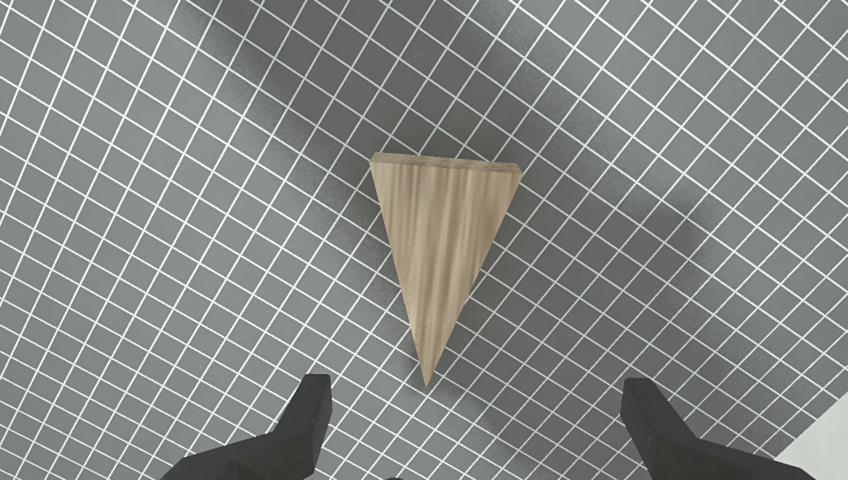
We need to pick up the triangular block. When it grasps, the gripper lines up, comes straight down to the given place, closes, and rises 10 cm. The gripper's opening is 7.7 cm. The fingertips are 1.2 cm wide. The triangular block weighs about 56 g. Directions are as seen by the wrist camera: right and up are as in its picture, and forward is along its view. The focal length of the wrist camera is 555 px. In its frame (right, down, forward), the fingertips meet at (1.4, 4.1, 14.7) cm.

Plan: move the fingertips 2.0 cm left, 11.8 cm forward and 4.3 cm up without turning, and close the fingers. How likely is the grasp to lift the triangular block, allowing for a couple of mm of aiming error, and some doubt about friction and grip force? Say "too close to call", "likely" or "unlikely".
too close to call

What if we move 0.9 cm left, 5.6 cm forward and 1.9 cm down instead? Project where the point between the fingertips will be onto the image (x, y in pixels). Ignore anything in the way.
(436, 404)

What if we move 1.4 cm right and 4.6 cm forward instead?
(503, 358)

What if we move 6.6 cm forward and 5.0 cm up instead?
(459, 218)
